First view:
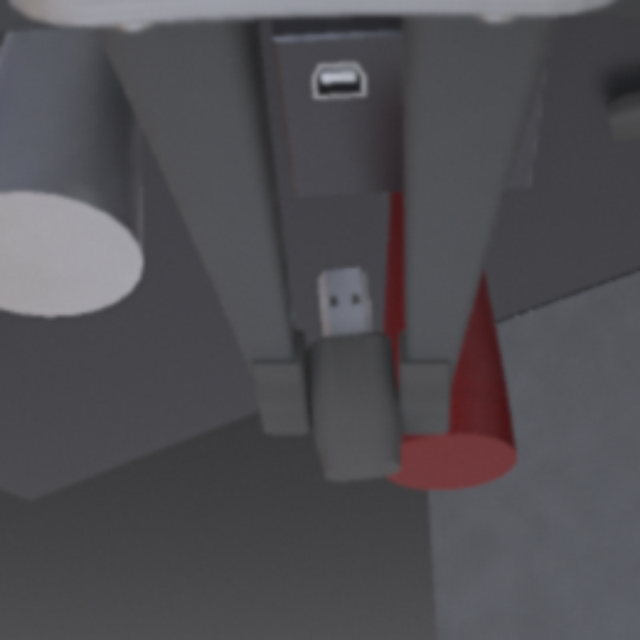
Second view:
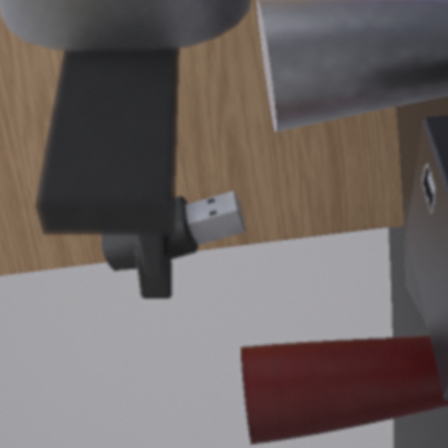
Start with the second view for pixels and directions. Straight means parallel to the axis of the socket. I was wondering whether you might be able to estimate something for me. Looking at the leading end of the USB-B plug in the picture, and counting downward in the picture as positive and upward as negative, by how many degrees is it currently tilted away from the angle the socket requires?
-9°

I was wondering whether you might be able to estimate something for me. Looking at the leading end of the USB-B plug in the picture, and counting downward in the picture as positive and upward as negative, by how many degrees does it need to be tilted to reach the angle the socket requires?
+9°

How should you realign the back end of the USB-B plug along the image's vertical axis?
Tilt it up

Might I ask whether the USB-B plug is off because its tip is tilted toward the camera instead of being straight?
Yes

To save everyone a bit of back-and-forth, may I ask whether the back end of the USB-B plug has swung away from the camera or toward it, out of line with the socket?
Away

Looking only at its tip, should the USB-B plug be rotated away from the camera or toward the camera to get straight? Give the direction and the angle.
Away from the camera, 5°
